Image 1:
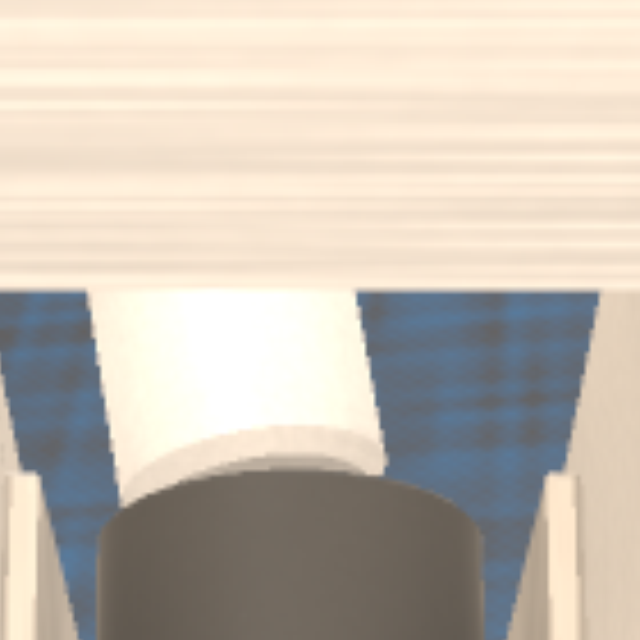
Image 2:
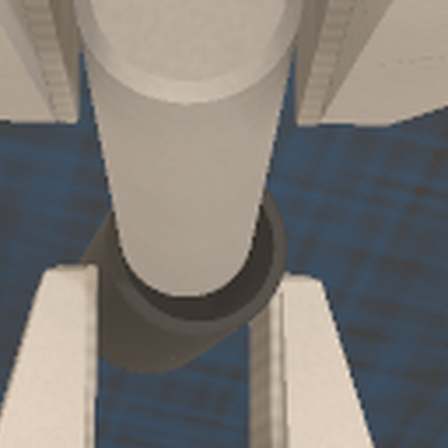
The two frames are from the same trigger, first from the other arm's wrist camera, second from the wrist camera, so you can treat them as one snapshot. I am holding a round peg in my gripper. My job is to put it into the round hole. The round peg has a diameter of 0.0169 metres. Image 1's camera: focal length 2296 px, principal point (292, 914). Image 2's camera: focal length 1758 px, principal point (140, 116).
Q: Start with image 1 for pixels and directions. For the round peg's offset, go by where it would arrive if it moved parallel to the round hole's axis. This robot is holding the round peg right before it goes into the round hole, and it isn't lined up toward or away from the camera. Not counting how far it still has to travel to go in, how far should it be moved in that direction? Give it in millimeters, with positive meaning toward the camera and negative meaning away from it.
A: +1 mm
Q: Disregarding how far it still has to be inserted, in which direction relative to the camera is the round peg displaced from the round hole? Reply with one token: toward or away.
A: away
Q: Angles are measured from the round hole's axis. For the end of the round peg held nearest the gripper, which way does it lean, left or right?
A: left
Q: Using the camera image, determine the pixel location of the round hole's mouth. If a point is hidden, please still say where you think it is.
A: (289, 542)
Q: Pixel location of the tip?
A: (257, 502)
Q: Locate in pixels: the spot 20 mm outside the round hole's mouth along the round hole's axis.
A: (286, 247)
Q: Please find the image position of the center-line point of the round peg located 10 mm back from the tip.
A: (232, 357)
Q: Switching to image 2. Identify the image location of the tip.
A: (185, 232)
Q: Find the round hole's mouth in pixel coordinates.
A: (197, 243)
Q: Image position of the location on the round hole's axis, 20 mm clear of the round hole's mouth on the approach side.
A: (224, 214)
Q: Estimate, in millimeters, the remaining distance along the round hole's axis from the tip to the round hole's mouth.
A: 3 mm
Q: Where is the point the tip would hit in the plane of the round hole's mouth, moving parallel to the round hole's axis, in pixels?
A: (182, 236)
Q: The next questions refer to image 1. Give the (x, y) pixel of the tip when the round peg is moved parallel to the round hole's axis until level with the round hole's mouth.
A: (257, 547)
